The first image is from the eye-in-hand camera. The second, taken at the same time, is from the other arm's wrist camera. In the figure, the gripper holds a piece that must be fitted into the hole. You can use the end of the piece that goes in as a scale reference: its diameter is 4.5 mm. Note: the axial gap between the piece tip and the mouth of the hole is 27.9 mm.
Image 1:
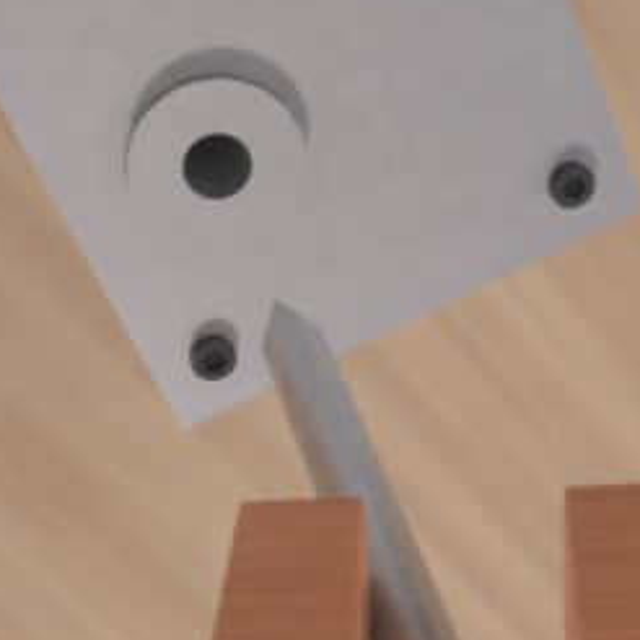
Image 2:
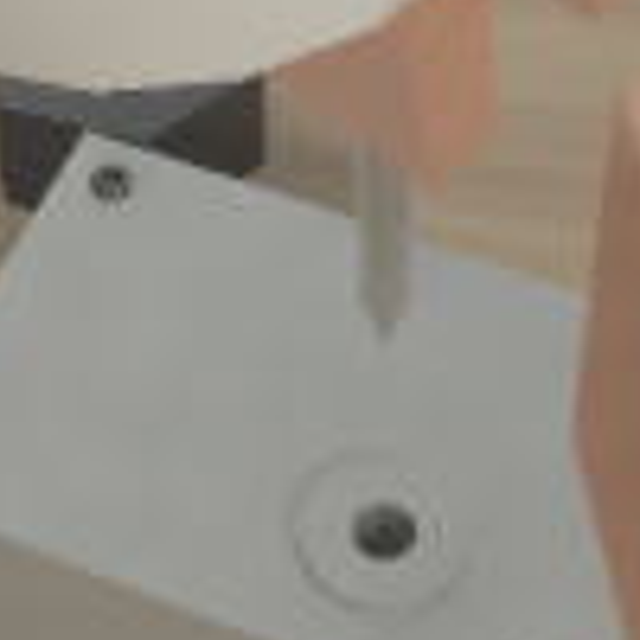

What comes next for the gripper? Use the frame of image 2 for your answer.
It's lined up and straight, so guide it straight in.
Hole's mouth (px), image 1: (217, 166)
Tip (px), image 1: (277, 305)
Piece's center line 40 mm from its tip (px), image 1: (403, 615)
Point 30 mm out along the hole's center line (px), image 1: (278, 320)
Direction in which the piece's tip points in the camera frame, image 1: [-0.24, -0.49, 0.84]
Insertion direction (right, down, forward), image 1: [-0.23, -0.49, 0.84]
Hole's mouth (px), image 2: (383, 531)
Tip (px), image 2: (385, 343)
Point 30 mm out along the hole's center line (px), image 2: (384, 331)
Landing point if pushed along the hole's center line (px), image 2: (383, 528)
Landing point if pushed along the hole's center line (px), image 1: (220, 164)
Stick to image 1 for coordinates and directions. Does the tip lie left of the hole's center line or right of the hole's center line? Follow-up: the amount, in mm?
Right, 0.3 mm
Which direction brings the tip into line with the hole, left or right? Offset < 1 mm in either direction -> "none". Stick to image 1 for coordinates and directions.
none
